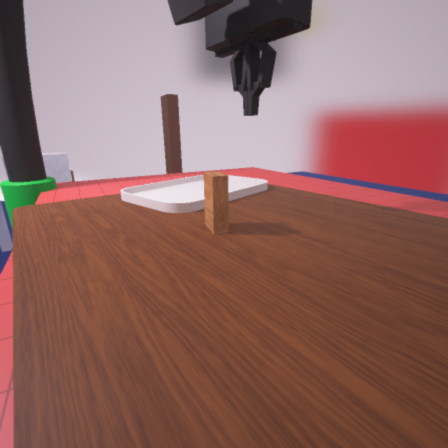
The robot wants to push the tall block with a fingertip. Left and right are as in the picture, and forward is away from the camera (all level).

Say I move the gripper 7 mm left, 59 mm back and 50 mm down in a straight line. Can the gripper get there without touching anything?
Yes
